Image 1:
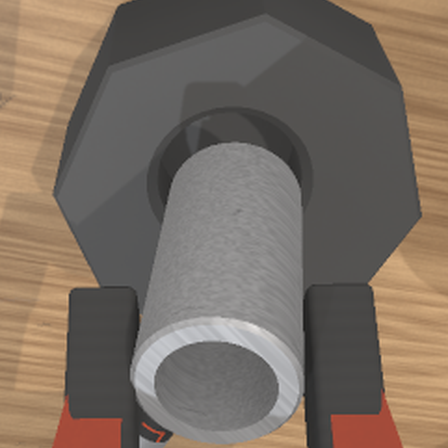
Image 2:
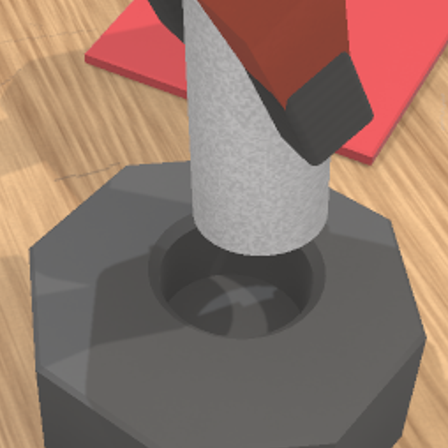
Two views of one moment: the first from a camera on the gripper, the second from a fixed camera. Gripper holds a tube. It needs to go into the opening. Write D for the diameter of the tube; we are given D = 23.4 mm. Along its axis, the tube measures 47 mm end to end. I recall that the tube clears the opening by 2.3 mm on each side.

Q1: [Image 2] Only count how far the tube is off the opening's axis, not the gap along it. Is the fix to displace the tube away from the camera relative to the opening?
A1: No
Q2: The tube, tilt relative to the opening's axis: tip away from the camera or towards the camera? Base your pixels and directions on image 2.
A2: Towards
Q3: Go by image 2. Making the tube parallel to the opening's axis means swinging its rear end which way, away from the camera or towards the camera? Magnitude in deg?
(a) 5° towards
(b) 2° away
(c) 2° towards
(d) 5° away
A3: a
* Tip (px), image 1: (235, 203)
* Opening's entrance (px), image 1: (230, 186)
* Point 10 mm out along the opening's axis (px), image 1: (232, 214)
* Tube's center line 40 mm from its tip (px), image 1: (219, 354)
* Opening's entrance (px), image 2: (236, 269)
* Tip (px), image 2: (260, 210)
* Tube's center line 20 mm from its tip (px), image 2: (259, 117)
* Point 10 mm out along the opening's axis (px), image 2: (239, 231)
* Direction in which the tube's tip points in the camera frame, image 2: [0.07, 0.72, 0.69]
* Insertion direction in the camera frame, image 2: [0.01, 0.65, 0.76]
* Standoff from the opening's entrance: 13.2 mm
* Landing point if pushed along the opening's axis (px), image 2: (255, 260)
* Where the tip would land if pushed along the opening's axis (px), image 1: (231, 166)
